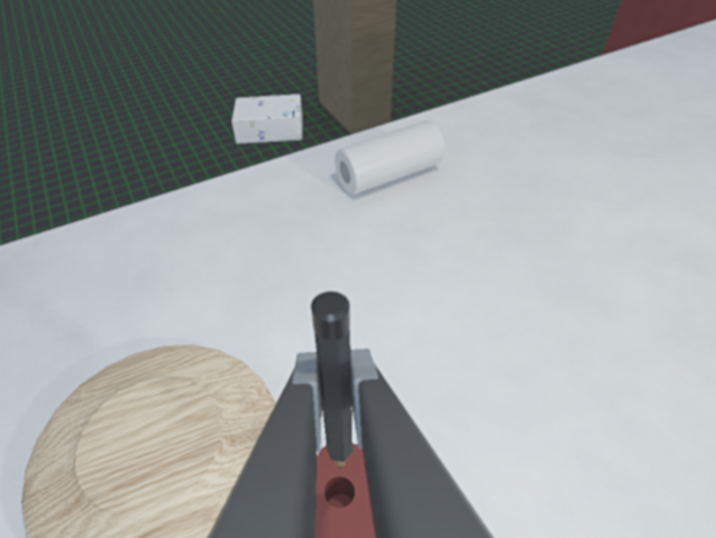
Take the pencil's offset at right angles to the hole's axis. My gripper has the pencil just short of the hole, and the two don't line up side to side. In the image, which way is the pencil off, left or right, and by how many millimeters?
Right, 1.0 mm
